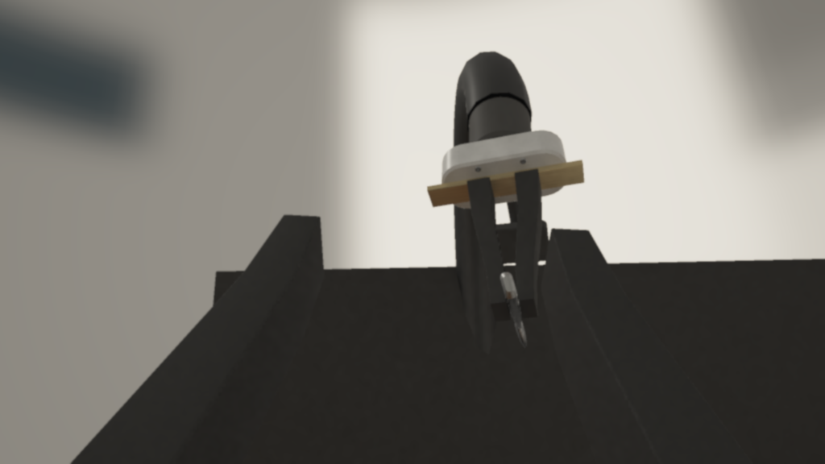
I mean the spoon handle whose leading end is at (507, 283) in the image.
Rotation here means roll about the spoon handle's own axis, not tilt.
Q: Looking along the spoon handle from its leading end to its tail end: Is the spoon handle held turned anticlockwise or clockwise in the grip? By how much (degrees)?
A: Anticlockwise, 9°
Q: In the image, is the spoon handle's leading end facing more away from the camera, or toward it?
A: Toward
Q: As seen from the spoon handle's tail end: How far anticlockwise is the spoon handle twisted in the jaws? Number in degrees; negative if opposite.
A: -9
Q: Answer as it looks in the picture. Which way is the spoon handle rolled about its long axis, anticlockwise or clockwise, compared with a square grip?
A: Anticlockwise
